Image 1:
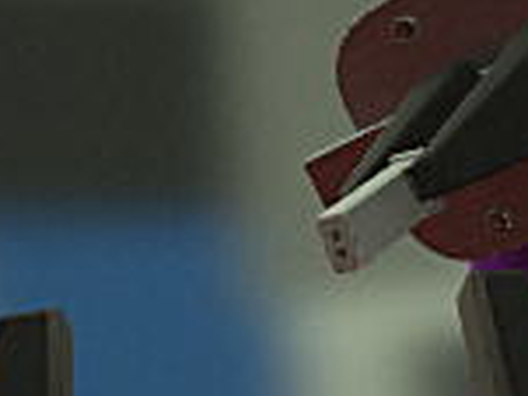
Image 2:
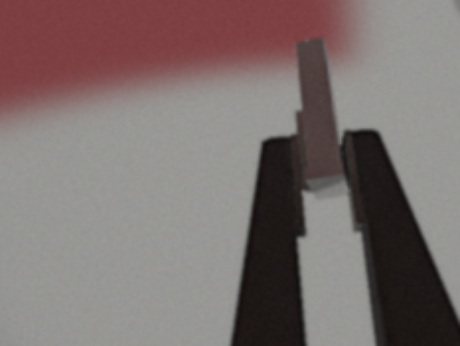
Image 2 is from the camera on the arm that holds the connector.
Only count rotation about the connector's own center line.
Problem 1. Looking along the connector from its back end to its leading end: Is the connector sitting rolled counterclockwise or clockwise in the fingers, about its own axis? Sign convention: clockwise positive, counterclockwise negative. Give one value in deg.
-10
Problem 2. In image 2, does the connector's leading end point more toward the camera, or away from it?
Away
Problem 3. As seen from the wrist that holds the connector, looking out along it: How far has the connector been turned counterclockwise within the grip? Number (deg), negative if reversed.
10
